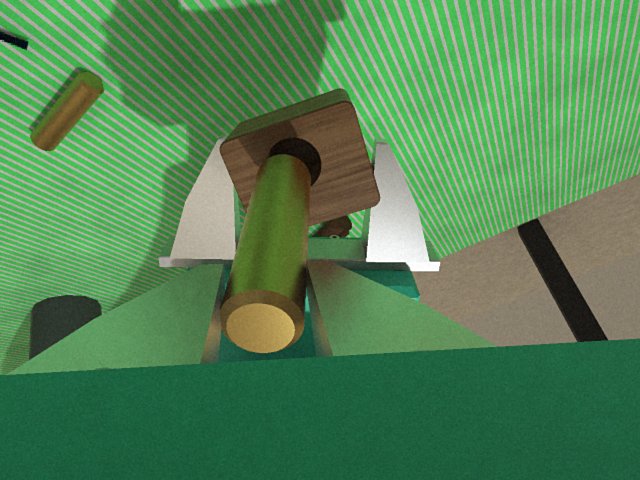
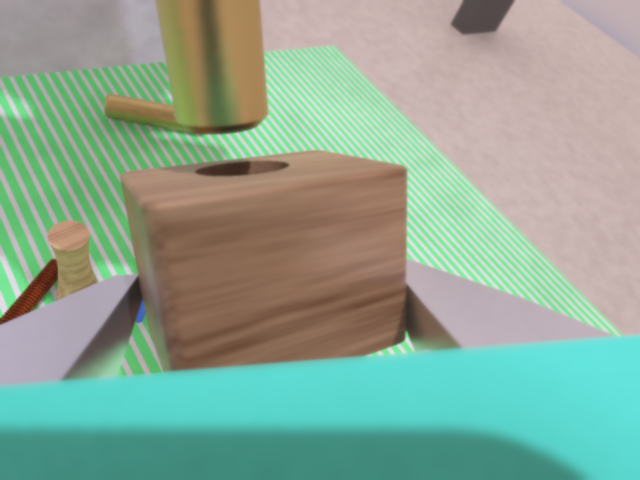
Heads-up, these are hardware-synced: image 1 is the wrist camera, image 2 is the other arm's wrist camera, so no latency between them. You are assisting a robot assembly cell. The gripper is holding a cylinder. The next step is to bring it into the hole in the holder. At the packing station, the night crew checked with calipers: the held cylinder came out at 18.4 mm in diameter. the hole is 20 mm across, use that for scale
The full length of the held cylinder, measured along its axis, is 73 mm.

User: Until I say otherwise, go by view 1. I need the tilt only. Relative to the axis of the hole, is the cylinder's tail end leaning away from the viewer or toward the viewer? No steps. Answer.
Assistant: away

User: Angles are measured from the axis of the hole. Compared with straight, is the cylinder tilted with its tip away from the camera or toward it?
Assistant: It's tilted with its tip toward the camera.

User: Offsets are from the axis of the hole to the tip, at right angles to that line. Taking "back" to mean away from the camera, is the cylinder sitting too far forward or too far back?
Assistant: too far back

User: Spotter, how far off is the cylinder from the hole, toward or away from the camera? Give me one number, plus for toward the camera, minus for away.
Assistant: -2 mm
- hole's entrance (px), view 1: [293, 165]
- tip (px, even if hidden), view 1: [284, 177]
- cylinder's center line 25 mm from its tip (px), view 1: [278, 214]
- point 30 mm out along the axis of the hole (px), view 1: [288, 192]
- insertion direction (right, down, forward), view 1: [0.00, -0.42, 0.91]
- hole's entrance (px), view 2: [242, 167]
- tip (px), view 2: [224, 125]
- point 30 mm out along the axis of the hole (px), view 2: [226, 12]
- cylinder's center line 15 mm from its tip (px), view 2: [214, 45]
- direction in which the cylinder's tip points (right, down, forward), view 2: [0.03, 0.89, 0.46]
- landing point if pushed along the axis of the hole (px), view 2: [229, 170]
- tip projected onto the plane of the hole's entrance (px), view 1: [285, 169]

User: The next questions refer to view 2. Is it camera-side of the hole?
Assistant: Yes.

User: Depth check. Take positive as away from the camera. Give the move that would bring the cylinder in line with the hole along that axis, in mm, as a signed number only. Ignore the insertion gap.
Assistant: +2
